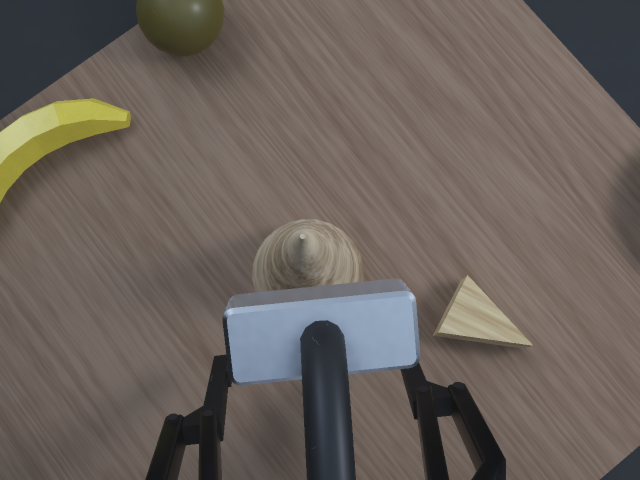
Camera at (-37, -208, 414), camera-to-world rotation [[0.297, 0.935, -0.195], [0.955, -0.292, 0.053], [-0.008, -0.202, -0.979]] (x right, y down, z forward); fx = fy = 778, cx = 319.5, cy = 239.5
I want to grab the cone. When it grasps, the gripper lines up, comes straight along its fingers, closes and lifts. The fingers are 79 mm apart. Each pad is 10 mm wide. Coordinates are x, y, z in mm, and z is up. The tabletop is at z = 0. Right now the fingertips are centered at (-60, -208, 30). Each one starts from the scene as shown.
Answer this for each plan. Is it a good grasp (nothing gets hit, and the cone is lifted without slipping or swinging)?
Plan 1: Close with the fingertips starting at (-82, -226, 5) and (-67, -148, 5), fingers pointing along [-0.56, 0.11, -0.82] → No
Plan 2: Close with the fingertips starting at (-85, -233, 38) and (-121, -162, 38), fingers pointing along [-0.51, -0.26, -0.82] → Yes
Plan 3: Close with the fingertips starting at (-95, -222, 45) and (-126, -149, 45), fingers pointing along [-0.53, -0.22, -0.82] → Yes
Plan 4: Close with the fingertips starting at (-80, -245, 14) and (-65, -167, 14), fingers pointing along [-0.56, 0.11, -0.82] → No
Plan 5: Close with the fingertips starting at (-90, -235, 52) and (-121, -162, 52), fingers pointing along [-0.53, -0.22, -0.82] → Yes
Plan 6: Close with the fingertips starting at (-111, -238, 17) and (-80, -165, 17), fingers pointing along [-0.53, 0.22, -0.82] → Yes
